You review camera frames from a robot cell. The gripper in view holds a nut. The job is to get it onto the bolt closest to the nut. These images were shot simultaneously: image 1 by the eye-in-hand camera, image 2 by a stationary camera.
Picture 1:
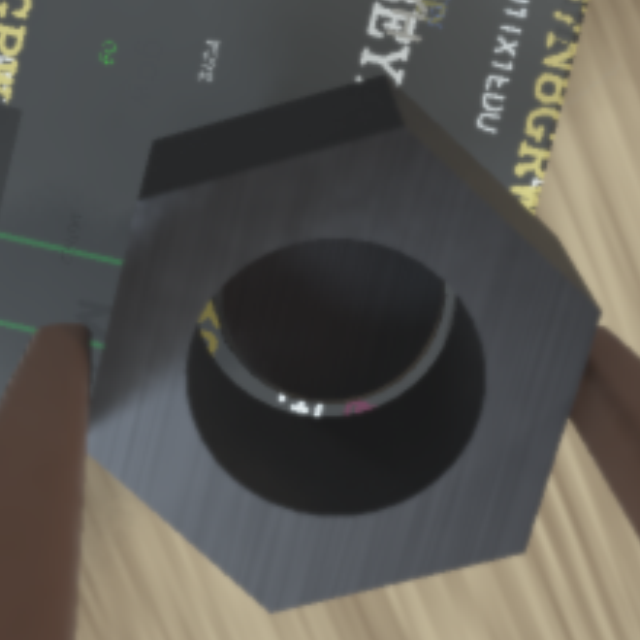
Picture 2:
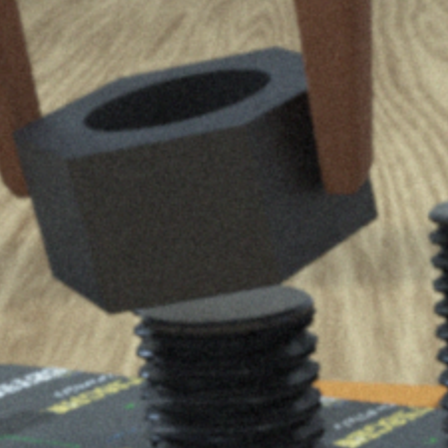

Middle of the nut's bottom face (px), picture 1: (324, 295)
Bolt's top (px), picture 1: (331, 292)
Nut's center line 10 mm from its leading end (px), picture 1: (330, 342)
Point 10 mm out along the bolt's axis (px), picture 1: (347, 315)
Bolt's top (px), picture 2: (226, 302)
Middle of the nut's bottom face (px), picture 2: (214, 249)
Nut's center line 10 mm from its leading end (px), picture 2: (192, 162)
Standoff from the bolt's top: 5.7 mm
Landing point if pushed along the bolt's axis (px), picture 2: (218, 300)
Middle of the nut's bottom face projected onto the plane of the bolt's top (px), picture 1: (316, 283)

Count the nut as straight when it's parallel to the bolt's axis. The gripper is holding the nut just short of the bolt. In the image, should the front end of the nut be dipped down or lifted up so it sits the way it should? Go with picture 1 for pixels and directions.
down

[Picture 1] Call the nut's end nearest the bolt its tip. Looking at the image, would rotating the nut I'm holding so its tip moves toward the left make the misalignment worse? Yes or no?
No

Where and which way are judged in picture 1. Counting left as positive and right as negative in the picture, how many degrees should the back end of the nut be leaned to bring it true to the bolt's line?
-4°
